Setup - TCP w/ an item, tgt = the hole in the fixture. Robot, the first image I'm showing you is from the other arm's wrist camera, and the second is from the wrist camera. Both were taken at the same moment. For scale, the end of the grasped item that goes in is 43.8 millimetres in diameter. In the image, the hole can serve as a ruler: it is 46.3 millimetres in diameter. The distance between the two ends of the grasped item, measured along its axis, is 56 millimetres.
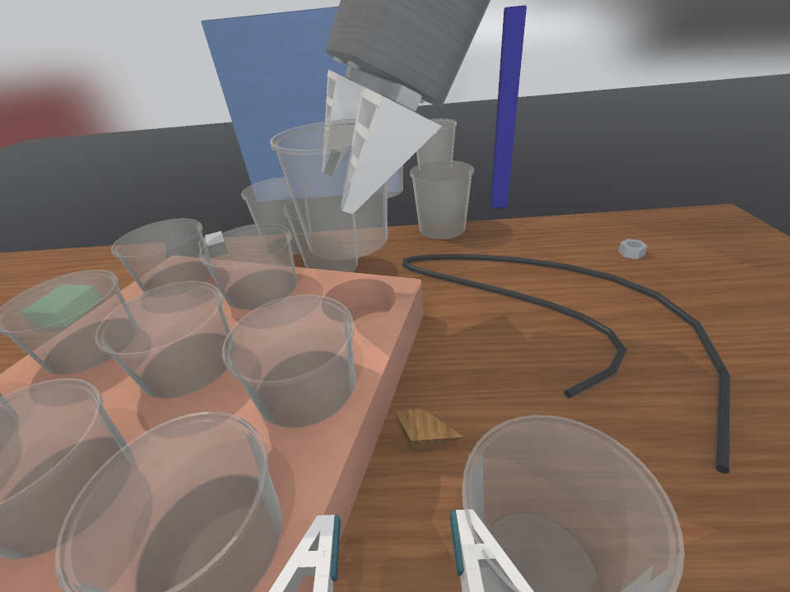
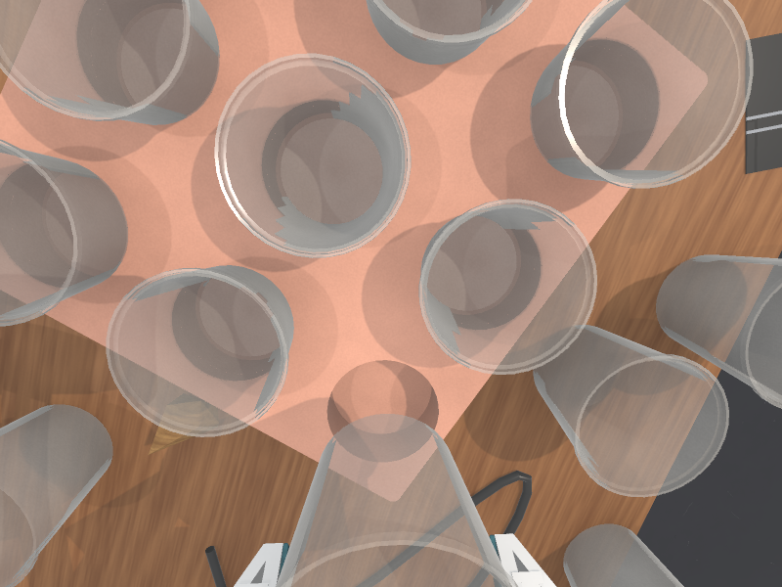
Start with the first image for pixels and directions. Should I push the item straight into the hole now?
Yes. It's lined up and straight, so push it straight in.
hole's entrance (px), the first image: [358, 299]
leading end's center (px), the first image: [348, 239]
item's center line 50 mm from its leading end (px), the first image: [332, 146]
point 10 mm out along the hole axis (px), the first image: [356, 286]
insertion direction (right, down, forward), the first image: [0.08, 0.80, 0.59]
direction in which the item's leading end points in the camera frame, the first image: [0.08, 0.80, 0.59]
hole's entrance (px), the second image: [383, 412]
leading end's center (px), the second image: [386, 476]
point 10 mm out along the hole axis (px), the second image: [383, 425]
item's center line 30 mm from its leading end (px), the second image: [389, 552]
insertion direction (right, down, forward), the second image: [-0.04, -0.22, 0.97]
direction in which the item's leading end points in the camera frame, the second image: [-0.04, -0.22, 0.97]
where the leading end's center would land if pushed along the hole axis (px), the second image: [383, 412]
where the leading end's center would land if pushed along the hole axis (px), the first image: [358, 299]
